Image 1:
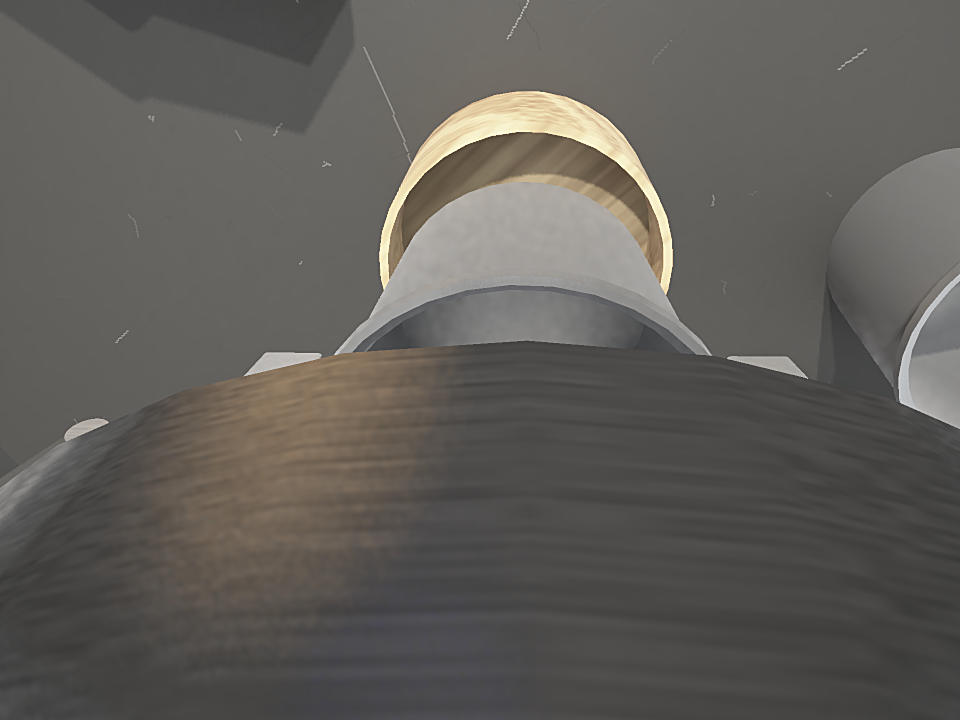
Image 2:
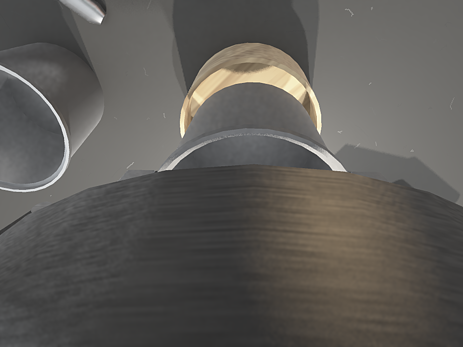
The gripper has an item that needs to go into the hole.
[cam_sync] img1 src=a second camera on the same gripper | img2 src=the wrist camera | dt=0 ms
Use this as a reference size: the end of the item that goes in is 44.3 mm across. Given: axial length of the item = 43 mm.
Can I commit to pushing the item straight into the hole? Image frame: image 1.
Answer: Yes. It's lined up and straight, so slide it straight in.
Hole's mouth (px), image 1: (524, 272)
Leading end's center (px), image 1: (521, 308)
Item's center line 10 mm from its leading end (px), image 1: (521, 337)
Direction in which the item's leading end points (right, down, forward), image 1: [0.06, -0.53, 0.85]
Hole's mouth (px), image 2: (249, 130)
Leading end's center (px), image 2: (250, 144)
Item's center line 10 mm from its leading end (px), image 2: (250, 158)
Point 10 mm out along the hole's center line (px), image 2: (249, 141)
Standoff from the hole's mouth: 13.3 mm
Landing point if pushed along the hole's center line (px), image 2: (250, 128)
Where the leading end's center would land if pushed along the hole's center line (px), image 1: (521, 275)
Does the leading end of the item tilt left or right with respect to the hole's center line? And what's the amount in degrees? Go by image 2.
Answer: 0°
